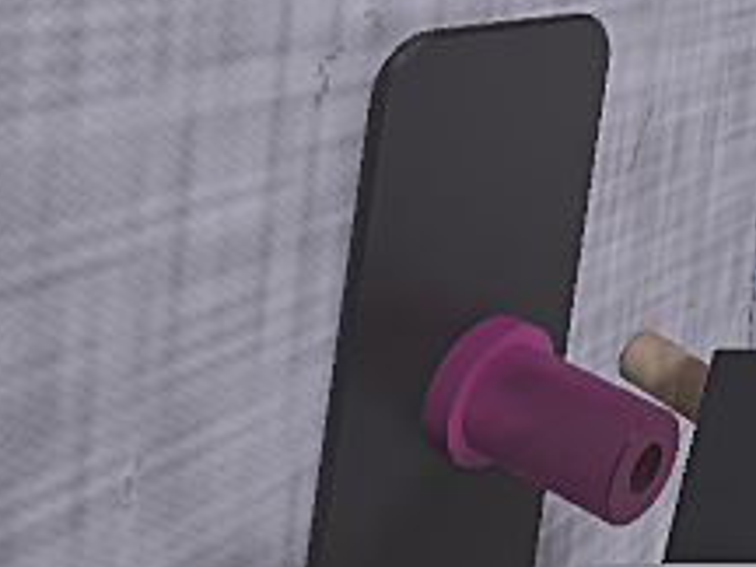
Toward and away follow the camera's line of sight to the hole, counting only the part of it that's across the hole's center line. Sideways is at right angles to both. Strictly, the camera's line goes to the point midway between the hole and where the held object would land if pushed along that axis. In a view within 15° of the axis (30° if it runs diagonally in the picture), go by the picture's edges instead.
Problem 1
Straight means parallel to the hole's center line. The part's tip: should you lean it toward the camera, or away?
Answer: away
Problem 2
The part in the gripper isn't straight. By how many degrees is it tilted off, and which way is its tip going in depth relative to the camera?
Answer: 20°, tip toward the camera
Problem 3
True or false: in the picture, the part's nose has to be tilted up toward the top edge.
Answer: False
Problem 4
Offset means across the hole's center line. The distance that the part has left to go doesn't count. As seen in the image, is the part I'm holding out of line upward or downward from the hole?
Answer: upward
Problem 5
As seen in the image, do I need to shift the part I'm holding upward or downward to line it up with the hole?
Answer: downward
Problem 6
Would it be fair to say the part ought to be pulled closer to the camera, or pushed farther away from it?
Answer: pushed
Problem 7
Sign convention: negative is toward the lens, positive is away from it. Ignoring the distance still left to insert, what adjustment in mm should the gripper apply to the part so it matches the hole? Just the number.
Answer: 18.8
